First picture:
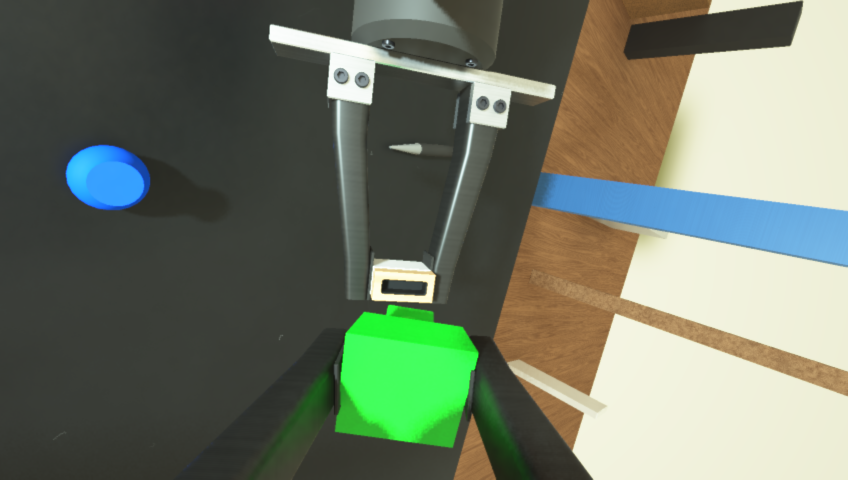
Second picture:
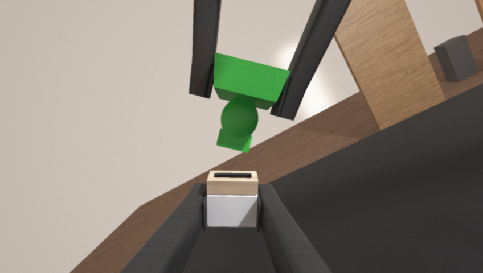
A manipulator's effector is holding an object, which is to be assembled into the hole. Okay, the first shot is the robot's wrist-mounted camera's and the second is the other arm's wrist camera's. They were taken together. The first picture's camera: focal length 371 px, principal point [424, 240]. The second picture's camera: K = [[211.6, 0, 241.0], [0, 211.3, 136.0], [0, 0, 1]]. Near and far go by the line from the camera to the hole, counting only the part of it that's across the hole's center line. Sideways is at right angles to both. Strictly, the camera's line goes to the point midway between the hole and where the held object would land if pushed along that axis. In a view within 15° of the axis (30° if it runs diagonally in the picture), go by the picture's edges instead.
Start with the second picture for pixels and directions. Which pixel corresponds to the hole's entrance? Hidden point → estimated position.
[232, 175]
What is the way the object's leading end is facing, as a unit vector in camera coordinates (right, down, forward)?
[-0.23, 0.97, -0.01]
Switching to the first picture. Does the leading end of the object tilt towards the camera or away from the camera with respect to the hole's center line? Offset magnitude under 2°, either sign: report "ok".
Towards
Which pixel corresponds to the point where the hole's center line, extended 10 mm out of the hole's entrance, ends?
[409, 294]
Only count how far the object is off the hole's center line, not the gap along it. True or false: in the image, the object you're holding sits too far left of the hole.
True
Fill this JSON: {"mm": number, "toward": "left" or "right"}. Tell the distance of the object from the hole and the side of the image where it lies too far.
{"mm": 3.3, "toward": "left"}
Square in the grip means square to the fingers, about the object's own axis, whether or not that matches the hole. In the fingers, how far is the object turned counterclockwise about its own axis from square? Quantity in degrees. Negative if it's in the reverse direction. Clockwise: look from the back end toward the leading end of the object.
-7
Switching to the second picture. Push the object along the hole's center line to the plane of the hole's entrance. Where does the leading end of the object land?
[232, 170]
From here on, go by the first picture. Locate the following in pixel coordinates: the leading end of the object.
[410, 312]
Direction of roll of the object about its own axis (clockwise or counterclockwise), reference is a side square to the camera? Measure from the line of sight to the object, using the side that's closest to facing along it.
Clockwise
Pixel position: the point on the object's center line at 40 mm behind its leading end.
[403, 387]
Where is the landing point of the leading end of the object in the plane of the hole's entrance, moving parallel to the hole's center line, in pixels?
[404, 302]
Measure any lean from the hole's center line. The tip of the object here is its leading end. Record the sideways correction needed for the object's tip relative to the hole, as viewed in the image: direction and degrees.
Left, 18°
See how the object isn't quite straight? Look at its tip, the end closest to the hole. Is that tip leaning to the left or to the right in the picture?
Right
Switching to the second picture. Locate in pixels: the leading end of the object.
[232, 149]
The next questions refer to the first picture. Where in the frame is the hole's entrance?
[404, 287]
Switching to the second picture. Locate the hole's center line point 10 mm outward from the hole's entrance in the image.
[233, 157]
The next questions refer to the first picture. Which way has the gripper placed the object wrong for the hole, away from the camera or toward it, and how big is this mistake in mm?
Away from the camera, 5.6 mm.
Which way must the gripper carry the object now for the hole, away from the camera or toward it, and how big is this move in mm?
Toward the camera, 5.6 mm.
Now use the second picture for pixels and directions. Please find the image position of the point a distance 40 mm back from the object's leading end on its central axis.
[249, 78]
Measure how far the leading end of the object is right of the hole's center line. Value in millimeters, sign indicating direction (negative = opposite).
-0.5
